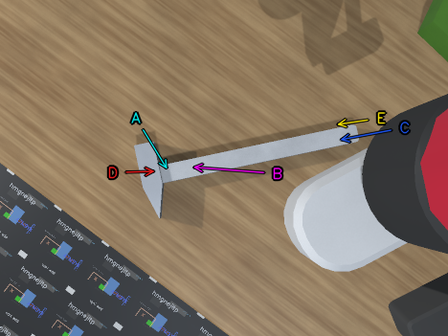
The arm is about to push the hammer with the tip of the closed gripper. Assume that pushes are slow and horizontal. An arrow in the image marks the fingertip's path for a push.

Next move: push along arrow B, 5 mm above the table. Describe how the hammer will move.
It slides, and turns counterclockwise by about 20° (seen from above).
